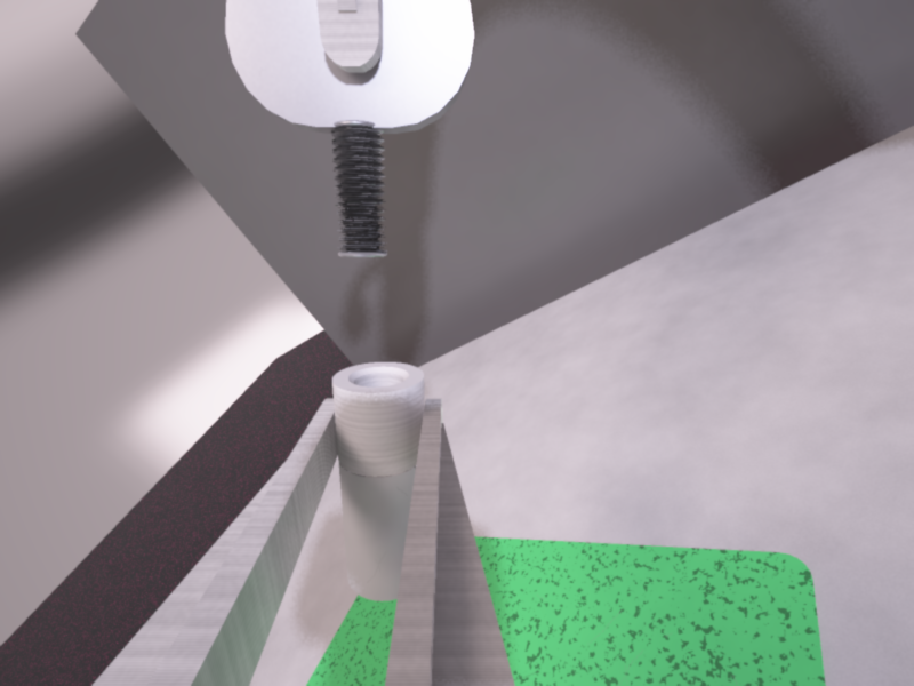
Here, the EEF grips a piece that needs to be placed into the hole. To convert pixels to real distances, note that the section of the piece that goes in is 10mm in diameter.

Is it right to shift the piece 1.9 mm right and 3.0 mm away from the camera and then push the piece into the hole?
Not yet. That move goes the wrong way. Move the piece 1.9 mm right and 3.0 mm toward the camera. Then push it straight in.
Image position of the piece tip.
[363, 255]
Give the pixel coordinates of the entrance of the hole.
[378, 376]
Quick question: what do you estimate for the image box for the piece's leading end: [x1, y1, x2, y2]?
[338, 254, 387, 257]
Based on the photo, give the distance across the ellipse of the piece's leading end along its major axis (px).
49 px
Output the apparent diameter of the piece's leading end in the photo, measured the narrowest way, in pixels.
3 px
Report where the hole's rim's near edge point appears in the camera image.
[379, 385]
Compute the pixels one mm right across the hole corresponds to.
4.9
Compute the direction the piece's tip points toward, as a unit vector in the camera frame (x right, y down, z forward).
[0.00, 0.97, 0.24]
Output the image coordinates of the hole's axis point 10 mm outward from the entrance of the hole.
[376, 329]
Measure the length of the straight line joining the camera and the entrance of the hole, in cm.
9.7 cm
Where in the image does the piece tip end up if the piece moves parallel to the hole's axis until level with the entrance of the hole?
[369, 372]
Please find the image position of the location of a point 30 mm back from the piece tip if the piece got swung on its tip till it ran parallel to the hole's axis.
[354, 88]
